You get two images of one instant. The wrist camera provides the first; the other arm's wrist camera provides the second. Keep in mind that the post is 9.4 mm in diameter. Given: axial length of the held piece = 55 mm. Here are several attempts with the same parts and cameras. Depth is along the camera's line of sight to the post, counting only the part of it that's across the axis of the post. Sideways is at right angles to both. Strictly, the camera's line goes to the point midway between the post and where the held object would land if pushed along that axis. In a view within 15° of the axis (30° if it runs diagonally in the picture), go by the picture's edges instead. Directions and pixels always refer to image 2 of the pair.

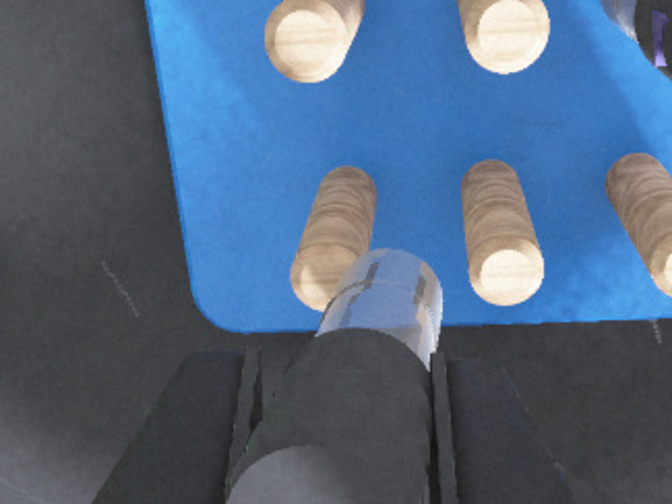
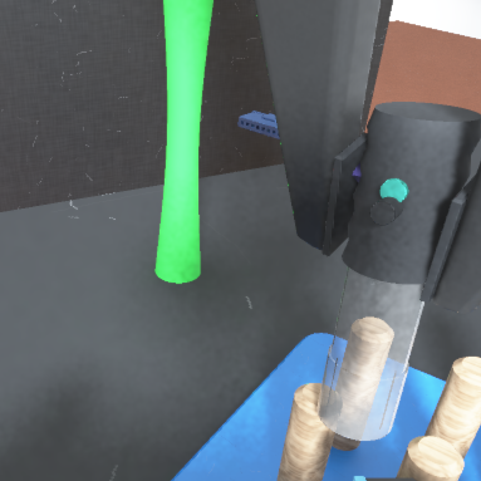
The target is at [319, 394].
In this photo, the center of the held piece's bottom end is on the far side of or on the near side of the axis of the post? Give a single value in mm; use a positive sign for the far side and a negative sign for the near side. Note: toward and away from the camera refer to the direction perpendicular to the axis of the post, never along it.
-4
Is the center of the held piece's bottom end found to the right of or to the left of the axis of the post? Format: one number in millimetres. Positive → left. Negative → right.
-7
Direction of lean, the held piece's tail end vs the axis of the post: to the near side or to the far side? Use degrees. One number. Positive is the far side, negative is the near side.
6
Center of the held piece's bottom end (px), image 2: [353, 416]
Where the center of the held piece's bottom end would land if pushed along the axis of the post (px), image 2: [352, 419]

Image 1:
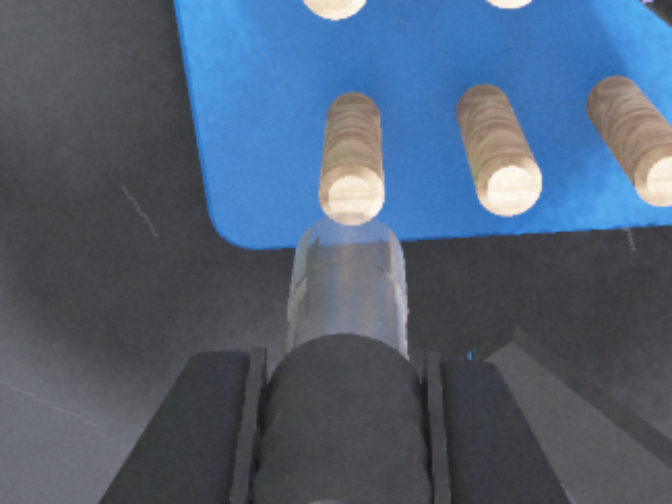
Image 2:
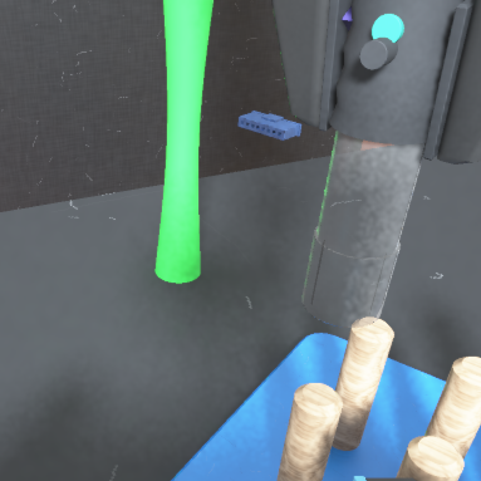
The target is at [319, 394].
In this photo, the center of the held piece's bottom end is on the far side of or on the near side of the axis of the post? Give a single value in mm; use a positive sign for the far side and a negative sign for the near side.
0
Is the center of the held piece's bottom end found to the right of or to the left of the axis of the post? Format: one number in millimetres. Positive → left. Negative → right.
0
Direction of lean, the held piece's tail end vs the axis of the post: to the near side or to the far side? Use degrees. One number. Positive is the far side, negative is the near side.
0
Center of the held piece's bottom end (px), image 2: [340, 305]
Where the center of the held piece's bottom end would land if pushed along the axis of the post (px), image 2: [319, 394]

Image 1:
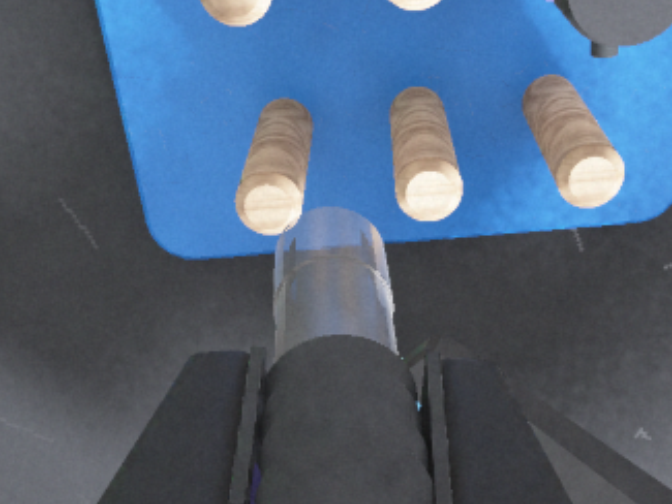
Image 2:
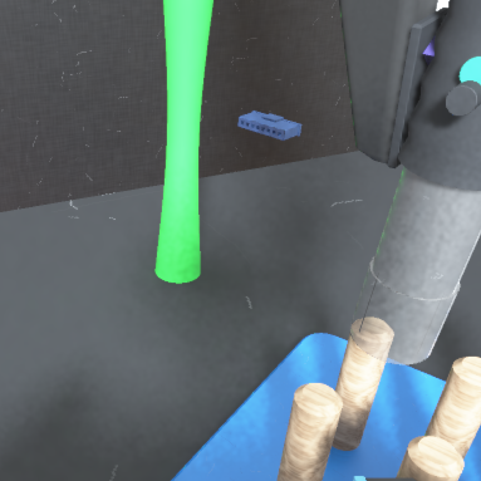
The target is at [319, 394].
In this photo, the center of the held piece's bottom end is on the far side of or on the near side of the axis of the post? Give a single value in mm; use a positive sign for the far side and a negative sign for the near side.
-2
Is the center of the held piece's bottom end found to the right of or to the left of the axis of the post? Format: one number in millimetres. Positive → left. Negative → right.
-9
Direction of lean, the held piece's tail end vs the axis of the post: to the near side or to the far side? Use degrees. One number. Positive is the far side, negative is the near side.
-2
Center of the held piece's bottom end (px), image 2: [389, 338]
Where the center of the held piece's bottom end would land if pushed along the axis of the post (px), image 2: [365, 415]

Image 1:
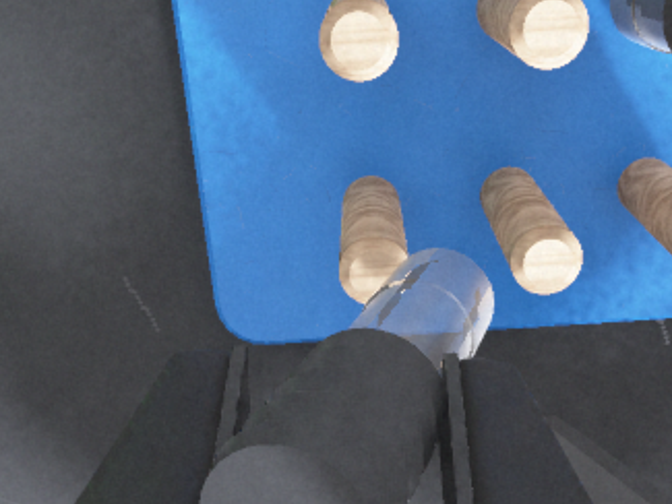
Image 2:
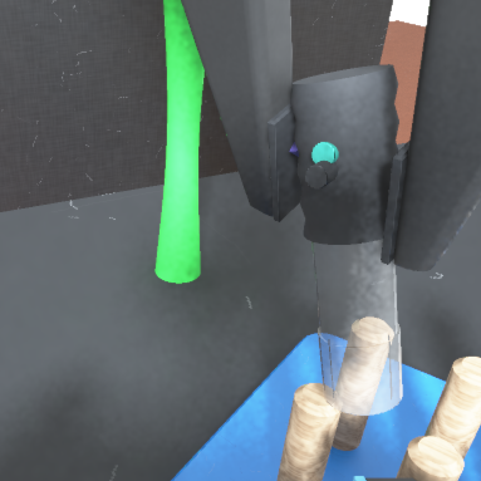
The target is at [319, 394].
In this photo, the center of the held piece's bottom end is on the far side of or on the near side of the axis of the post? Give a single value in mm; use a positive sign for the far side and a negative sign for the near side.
-4
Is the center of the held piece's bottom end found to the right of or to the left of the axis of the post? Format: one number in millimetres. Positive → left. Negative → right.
-7
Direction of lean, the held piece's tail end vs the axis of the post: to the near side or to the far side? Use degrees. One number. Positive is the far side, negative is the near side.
6
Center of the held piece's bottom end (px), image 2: [362, 394]
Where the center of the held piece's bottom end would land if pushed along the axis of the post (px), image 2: [355, 418]

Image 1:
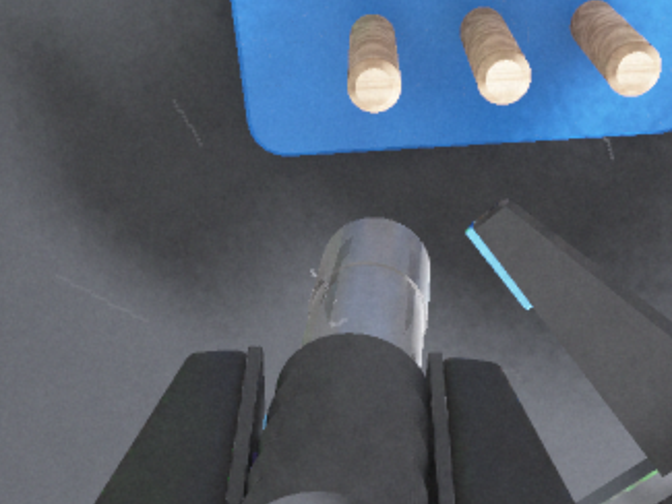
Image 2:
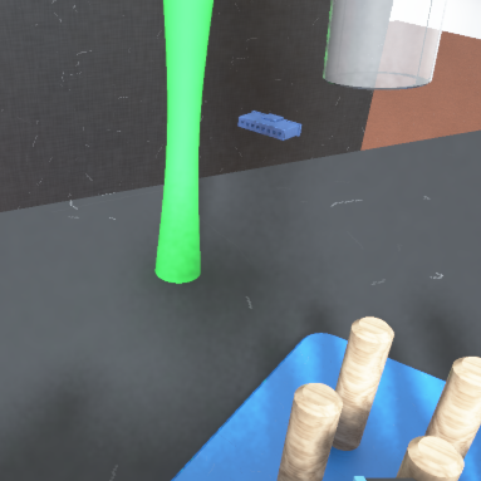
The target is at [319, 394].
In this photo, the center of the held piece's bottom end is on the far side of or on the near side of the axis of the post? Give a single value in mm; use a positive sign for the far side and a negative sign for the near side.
-5
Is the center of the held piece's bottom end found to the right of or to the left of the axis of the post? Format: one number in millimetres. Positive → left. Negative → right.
2
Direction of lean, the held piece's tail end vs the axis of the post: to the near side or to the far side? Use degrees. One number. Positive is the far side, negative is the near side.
3
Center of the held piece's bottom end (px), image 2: [375, 80]
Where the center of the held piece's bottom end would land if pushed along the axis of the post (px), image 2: [303, 408]

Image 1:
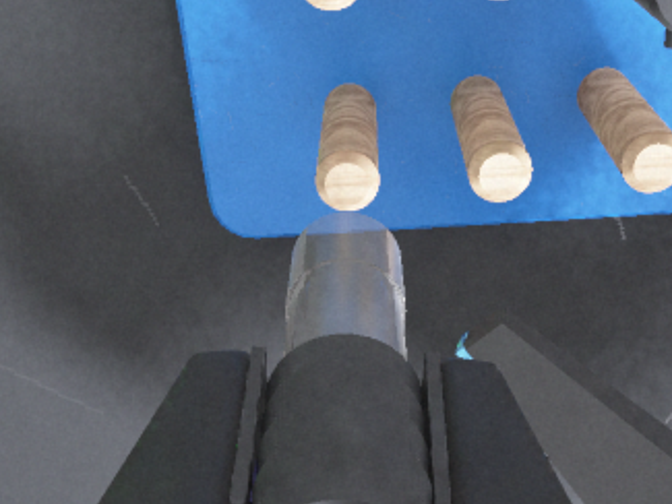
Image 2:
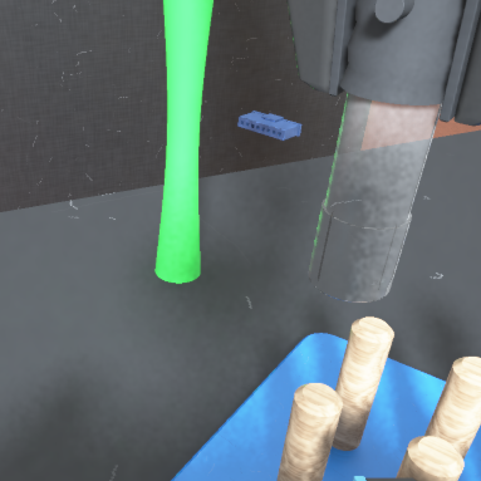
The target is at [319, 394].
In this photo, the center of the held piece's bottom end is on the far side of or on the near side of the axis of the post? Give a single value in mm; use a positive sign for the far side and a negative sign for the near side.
0
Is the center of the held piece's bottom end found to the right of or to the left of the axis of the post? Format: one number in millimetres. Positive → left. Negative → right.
0
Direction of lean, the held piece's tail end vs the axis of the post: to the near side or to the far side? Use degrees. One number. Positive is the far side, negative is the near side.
0
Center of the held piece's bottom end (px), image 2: [348, 280]
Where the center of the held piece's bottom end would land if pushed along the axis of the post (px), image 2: [320, 395]
